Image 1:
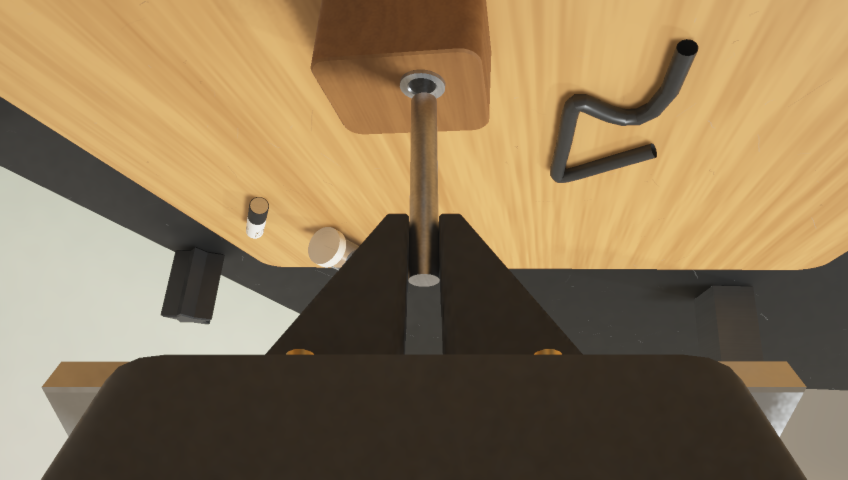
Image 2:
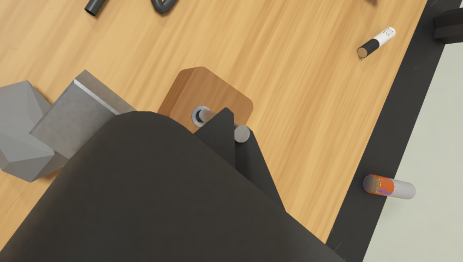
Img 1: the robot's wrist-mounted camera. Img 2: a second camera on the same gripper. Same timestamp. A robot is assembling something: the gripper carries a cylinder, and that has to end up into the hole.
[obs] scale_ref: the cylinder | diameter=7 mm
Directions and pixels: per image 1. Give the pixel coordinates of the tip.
[423, 101]
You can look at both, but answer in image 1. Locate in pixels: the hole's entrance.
[422, 87]
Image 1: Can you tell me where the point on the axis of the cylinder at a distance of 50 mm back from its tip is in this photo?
[423, 267]
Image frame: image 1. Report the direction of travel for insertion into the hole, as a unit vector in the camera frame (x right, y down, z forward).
[0.07, -0.94, 0.33]
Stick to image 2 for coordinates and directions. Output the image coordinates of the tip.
[205, 115]
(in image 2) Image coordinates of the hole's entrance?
[202, 116]
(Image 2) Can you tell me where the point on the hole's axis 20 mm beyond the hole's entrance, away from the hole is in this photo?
[217, 119]
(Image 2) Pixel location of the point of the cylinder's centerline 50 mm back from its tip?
[238, 132]
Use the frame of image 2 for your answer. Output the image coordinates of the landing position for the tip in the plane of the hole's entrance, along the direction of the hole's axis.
[202, 114]
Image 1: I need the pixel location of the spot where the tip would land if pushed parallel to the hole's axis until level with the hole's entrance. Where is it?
[424, 89]
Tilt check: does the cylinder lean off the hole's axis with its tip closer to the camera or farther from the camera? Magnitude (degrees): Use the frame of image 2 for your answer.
farther, 8 degrees
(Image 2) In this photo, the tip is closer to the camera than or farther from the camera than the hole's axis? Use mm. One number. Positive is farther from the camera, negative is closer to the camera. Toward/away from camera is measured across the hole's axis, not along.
-0.2
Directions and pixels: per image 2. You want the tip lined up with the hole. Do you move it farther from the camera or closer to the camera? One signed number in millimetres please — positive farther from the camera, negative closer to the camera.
0.2
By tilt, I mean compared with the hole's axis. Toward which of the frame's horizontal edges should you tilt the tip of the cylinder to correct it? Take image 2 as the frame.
Toward the bottom edge
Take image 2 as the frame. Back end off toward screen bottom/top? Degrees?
Toward screen bottom, 5°
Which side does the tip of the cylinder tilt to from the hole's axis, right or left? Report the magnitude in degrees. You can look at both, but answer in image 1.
left, 3 degrees
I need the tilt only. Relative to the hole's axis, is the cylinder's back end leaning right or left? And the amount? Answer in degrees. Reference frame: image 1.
right, 3 degrees
